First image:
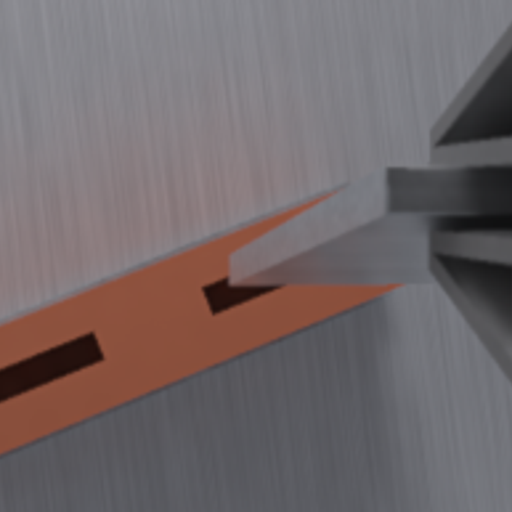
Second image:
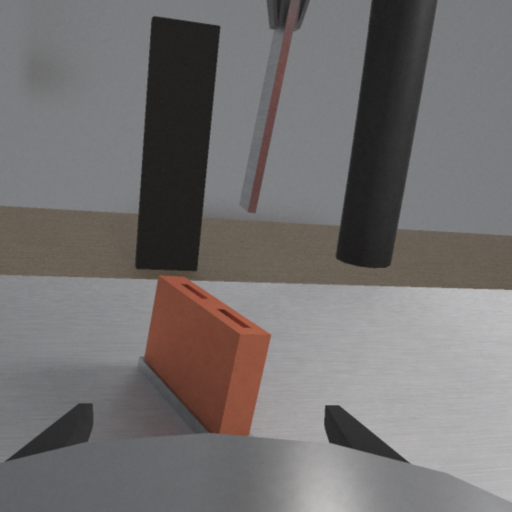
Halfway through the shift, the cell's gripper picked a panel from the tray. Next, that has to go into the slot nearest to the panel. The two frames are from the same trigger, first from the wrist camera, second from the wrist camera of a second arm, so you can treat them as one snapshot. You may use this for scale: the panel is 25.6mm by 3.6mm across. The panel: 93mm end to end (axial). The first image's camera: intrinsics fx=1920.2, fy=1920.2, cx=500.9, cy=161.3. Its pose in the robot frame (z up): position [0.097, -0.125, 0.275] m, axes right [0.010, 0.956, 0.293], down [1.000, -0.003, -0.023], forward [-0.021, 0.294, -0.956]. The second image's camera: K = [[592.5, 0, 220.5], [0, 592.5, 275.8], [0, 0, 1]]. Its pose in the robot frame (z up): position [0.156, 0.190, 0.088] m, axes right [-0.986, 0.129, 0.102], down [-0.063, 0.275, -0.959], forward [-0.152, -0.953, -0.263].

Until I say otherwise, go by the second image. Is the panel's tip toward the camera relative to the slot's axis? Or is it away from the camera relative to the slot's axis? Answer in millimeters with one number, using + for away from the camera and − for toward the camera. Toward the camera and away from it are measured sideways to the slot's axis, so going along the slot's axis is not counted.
2
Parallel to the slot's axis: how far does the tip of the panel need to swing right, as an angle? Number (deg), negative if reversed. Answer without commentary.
0
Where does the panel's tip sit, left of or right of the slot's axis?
left
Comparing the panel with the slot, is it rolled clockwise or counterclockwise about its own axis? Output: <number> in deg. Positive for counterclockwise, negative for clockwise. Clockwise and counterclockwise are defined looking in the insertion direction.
-22
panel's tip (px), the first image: (336, 269)
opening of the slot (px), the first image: (290, 267)
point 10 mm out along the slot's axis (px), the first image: (301, 262)
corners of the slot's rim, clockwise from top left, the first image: (200, 287), (366, 219), (378, 247), (212, 316)
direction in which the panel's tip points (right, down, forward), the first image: [-0.26, 0.12, 0.96]
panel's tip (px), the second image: (246, 209)
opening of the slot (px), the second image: (233, 318)
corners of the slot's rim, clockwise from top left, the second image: (216, 308), (224, 309), (251, 328), (243, 327)
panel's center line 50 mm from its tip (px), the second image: (269, 98)
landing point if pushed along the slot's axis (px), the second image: (225, 315)
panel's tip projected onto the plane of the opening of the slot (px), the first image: (274, 291)
